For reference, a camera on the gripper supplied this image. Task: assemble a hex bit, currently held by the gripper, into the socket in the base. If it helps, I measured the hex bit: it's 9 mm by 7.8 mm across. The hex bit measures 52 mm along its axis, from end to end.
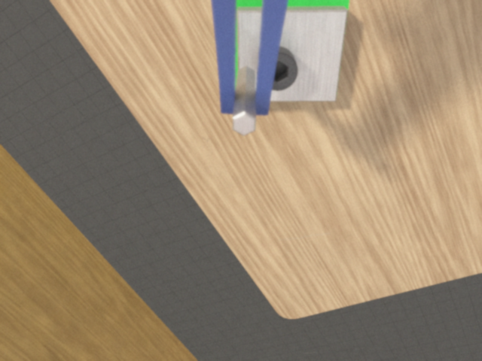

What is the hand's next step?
Roll the hex bit 2.6 degrees counterclockwise, as seen from its back end. Shift the hex bit 14.8 mm right and 2.6 mm farther from the camera. Then push it straight in.
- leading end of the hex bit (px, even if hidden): (246, 75)
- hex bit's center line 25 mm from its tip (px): (245, 95)
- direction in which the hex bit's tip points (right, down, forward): [0.02, -0.55, 0.84]
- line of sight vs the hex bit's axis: 17.8 degrees
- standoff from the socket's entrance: 7.5 mm
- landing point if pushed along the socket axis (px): (246, 70)
